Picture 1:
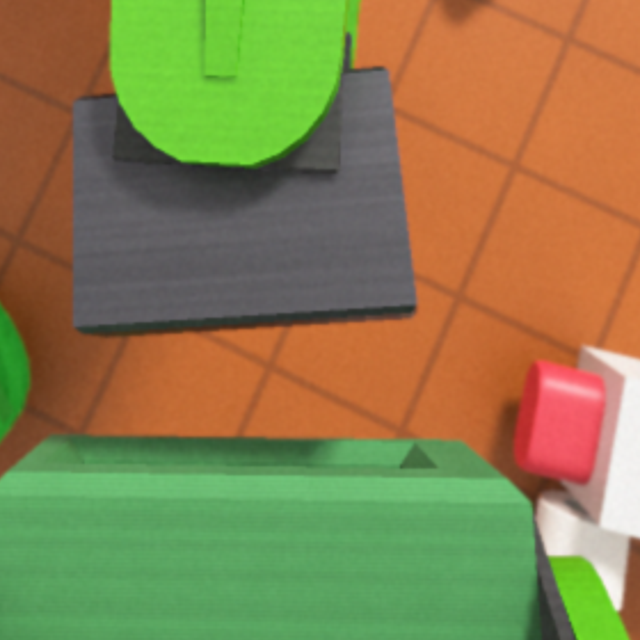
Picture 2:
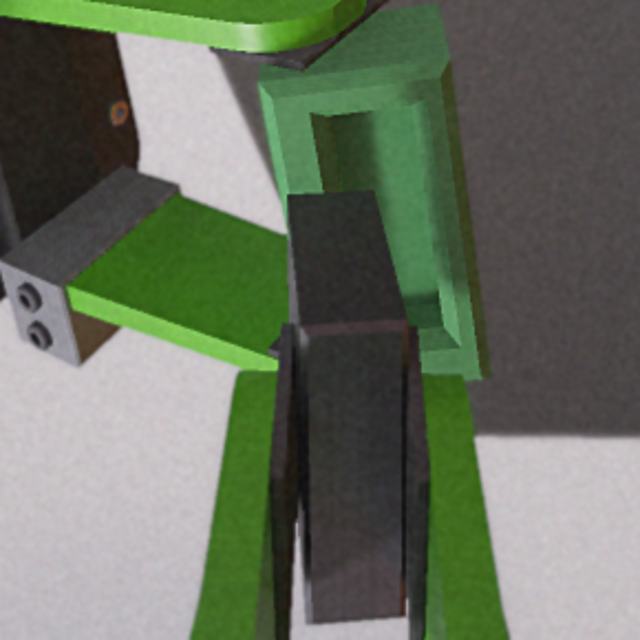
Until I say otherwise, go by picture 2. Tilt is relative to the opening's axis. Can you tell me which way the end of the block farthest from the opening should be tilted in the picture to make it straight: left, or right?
Left

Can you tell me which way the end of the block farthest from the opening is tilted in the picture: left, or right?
Right

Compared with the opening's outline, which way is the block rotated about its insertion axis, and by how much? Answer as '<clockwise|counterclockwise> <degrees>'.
clockwise 8

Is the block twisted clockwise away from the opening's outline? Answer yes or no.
Yes

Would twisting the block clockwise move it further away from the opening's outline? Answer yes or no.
Yes

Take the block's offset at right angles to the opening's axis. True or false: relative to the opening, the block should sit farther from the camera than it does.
False

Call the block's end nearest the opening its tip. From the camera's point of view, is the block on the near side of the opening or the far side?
The far side.

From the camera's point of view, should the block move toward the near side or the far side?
Toward the near side.

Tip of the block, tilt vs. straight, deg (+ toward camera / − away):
-4°

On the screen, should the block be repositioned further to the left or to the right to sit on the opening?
It should be repositioned further to the right.

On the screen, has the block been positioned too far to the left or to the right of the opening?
It has been positioned too far to the left.
